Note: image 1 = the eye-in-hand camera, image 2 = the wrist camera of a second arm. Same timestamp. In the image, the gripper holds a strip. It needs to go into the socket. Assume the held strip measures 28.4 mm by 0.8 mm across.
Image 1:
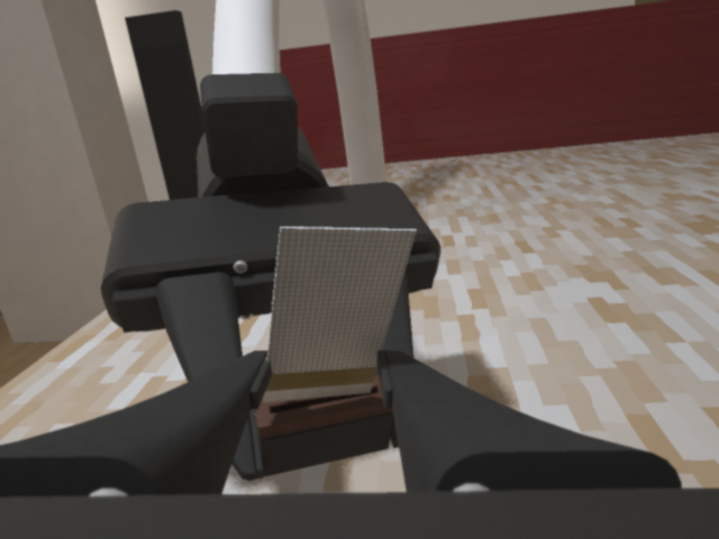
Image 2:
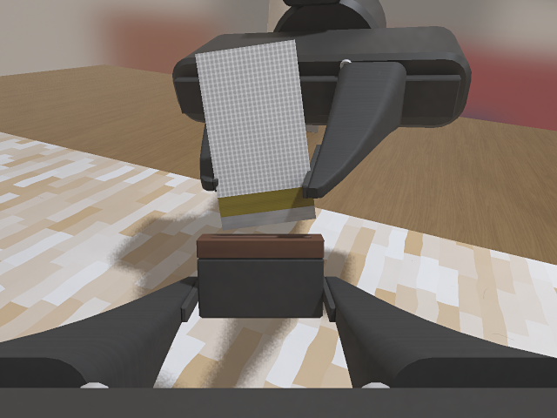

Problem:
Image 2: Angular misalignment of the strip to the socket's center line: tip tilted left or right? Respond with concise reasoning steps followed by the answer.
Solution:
Tip at [269, 224]
50 mm back along its center line: [245, 51]
If it were straight, that would be at [268, 50]
The difference has a component of 23.1 px left
At about 3.55 px/mm, that's 23.1 / 3.55 = 6.5 mm
Its tail end leans asin(6.5 / 50) = 7° that way, so its tip points right
=> right

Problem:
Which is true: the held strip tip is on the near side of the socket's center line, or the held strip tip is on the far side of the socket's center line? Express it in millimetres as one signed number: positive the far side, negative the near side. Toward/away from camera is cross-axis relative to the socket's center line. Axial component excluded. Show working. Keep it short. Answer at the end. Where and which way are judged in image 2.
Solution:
Image 2: tip at [269, 224], socket at [261, 237]
Image 1: tip at [318, 396], socket at [325, 399]
Let g be the gap along the axis, d the offset away from image 2's camera, and s the offset to the right in image 2
s ≈ 2.5 mm
In image 2 it looks 3.9 mm out along the axis: 0.97 g + 0.23 d = 3.9
In image 1 it looks 0.7 mm out along the axis: 0.61 g - 0.76 d - 0.21 s = 0.7
Solving: g = 3.7 mm, d = 1.4 mm
=> +1.4

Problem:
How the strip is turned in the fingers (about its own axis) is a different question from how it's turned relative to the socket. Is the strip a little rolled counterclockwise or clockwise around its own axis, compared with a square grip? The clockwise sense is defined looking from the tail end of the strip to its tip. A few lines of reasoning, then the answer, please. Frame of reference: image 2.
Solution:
Across its tip, its midline runs from [224, 229] to [314, 218]
Square in the fingers, that would run from [227, 227] to [314, 220]
So it's rolled about 14° counterclockwise
=> counterclockwise

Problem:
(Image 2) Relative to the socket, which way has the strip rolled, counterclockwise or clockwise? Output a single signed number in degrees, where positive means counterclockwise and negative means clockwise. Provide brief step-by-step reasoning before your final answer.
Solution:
Across its tip, its midline runs from [224, 229] to [314, 218]
Matched to the socket, that would run from [224, 230] to [314, 218]
So it's rolled about 1° clockwise
=> -1

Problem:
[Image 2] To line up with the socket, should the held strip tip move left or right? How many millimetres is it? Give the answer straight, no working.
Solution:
left, 2.5 mm

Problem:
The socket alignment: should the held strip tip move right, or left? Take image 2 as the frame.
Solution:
left

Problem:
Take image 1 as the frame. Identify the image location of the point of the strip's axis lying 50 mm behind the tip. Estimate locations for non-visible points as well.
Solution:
[350, 234]

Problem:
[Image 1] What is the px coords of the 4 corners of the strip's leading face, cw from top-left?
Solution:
[264, 399], [367, 390], [368, 392], [264, 402]

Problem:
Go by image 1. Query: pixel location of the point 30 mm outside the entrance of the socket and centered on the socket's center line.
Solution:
[327, 316]

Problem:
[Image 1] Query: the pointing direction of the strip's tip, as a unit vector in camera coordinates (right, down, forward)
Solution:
[-0.18, 0.80, 0.57]

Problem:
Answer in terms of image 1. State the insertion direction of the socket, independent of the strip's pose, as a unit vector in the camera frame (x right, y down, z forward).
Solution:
[-0.05, 0.80, 0.60]

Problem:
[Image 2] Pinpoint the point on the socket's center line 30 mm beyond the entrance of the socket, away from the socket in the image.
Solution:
[260, 135]

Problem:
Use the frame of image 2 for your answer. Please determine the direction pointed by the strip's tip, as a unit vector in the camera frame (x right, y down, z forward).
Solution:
[0.13, 0.98, 0.15]

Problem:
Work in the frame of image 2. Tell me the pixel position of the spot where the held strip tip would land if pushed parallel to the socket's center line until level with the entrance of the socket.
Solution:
[269, 236]

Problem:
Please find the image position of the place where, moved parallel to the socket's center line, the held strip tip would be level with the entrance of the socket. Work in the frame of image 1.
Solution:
[318, 405]
